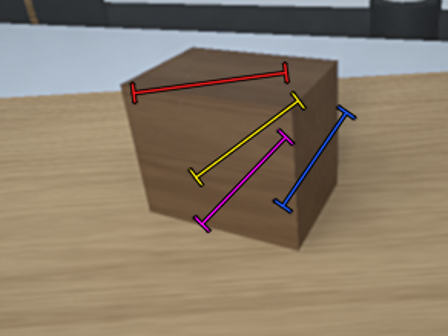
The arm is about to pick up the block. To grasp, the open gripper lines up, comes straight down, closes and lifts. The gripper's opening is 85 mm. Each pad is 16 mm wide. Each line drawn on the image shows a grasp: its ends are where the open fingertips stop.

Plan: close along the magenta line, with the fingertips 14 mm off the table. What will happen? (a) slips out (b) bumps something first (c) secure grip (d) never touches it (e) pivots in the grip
c
